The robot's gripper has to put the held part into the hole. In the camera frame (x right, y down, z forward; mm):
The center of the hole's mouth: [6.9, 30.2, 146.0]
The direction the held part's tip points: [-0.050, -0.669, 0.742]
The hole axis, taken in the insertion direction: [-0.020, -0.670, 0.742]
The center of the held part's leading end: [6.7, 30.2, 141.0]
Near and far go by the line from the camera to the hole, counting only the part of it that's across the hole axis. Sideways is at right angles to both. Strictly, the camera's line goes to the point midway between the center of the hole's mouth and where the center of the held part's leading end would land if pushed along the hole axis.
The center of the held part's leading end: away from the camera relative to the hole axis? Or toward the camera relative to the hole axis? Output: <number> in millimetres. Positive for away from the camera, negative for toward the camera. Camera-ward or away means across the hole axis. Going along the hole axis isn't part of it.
-3.4

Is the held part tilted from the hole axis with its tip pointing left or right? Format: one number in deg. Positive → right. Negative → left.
-2

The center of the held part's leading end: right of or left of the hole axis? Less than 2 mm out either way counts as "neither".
neither
